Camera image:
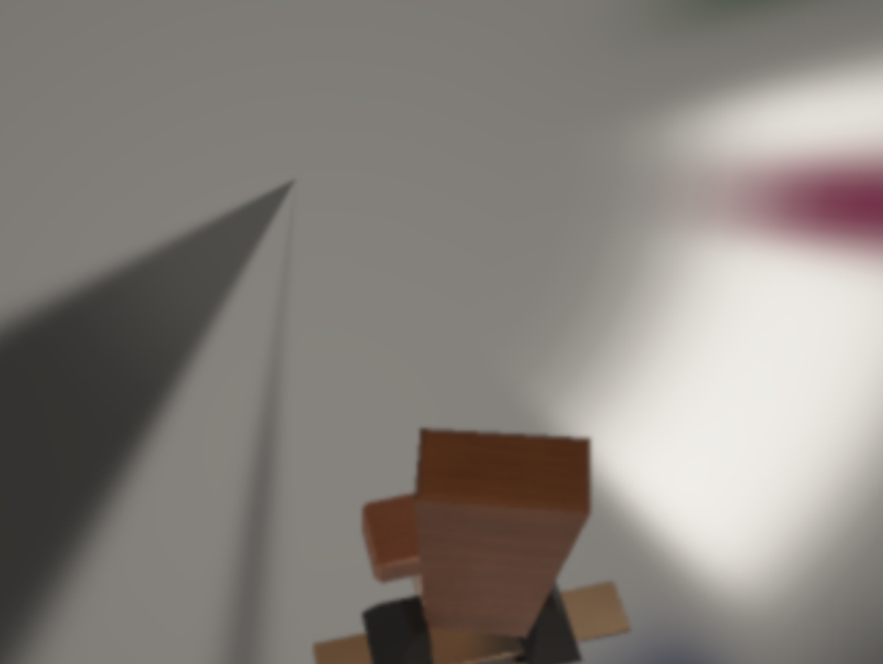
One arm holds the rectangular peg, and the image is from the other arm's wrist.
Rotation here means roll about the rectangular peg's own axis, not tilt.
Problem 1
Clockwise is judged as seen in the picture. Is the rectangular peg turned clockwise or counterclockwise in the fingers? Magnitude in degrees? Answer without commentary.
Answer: 18° clockwise
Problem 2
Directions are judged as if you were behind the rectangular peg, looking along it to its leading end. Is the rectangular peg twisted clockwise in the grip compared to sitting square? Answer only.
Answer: no
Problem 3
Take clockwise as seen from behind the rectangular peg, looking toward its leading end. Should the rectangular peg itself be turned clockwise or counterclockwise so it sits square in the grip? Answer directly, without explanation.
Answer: clockwise
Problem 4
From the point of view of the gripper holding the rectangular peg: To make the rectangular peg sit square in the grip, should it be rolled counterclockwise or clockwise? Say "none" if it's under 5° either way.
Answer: clockwise
